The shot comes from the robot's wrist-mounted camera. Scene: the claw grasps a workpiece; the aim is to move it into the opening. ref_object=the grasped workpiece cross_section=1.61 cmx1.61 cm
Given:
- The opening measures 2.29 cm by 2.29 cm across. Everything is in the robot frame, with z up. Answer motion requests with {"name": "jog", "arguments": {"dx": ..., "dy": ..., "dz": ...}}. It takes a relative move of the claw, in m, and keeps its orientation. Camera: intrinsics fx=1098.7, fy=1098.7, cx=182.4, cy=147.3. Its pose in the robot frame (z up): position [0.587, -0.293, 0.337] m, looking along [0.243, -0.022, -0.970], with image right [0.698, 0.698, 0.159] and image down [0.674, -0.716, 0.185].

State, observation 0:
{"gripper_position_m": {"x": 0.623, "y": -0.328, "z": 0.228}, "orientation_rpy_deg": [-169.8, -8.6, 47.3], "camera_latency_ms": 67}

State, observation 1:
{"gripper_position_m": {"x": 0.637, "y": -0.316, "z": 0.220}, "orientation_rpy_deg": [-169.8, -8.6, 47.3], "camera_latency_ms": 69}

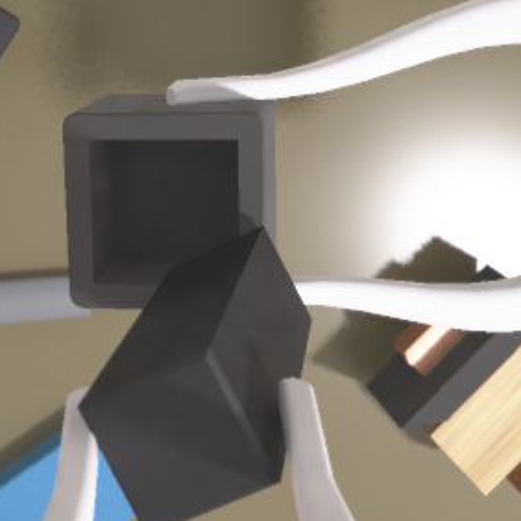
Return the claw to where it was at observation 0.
{"name": "jog", "arguments": {"dx": -0.014, "dy": -0.012, "dz": 0.008}}
